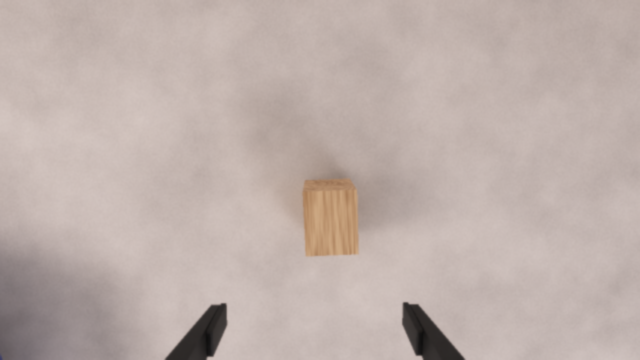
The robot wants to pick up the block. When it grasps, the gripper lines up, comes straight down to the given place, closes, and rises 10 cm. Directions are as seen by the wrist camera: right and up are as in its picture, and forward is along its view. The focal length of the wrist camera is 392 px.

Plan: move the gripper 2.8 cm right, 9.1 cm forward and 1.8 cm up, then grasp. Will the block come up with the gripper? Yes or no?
No

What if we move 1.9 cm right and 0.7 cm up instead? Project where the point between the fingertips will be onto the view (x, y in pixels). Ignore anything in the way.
(380, 290)

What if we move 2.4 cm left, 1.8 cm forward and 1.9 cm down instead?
(244, 352)

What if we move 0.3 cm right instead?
(323, 313)

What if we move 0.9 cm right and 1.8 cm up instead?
(345, 250)
